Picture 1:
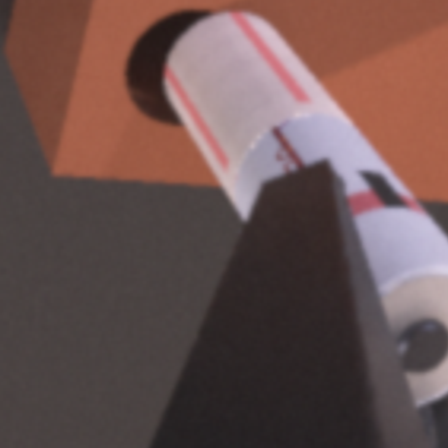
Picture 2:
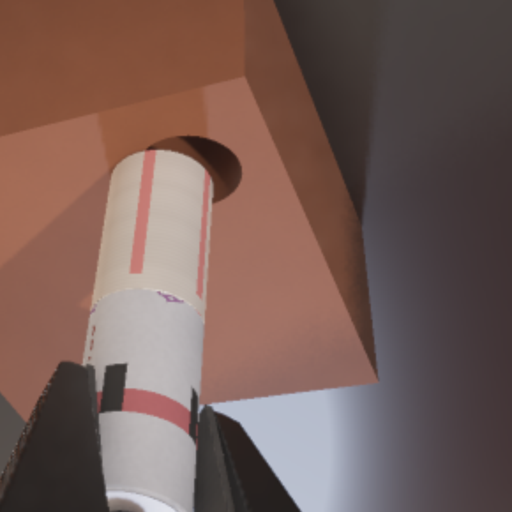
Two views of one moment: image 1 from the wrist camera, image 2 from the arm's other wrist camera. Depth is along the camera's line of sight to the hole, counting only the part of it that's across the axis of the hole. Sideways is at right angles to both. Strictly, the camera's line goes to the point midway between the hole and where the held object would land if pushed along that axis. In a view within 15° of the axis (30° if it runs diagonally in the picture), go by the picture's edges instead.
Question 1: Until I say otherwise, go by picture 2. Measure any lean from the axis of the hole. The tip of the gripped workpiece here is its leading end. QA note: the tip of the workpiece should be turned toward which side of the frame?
Left
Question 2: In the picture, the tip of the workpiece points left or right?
right
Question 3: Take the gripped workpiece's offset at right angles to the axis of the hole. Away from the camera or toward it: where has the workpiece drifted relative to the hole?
Away from it
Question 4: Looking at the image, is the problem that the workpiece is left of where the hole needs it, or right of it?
It's left of it.
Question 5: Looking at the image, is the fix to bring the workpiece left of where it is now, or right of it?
The fix is to bring it right.
